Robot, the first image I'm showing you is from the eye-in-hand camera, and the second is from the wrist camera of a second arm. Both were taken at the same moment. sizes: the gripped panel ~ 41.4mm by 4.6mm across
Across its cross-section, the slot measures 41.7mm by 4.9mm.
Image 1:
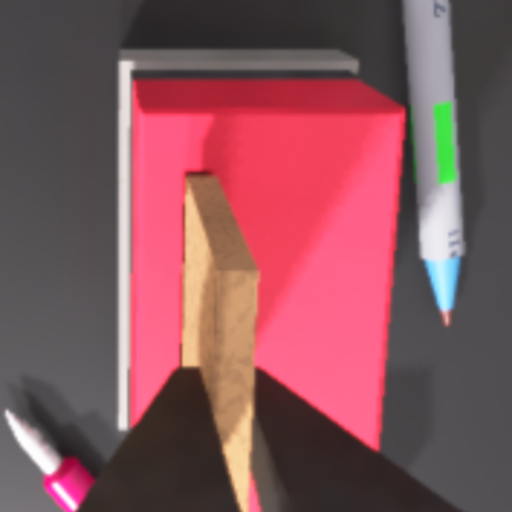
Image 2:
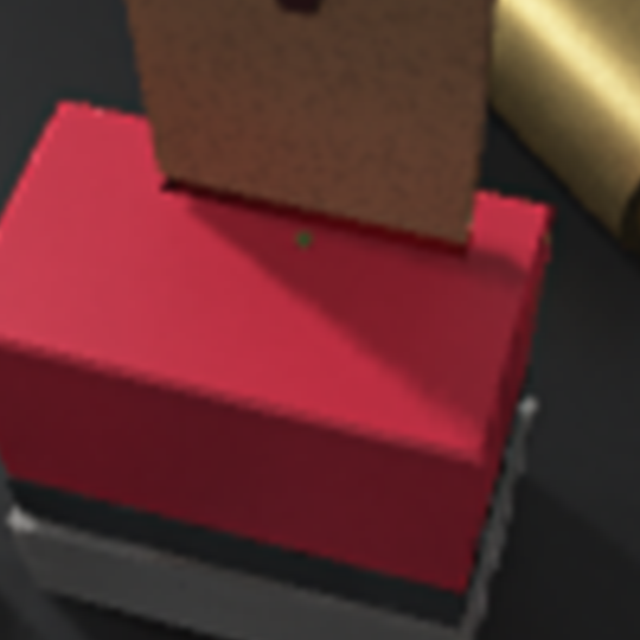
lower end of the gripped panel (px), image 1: (198, 309)
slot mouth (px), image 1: (196, 303)
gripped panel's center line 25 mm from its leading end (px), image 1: (210, 360)
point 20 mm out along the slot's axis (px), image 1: (205, 342)
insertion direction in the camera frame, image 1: [0.00, -0.34, 0.94]
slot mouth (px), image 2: (316, 209)
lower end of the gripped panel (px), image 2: (314, 195)
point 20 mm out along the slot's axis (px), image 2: (311, 101)
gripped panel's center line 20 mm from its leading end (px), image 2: (309, 84)
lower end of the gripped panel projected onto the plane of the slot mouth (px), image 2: (315, 210)
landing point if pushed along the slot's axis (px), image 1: (196, 303)
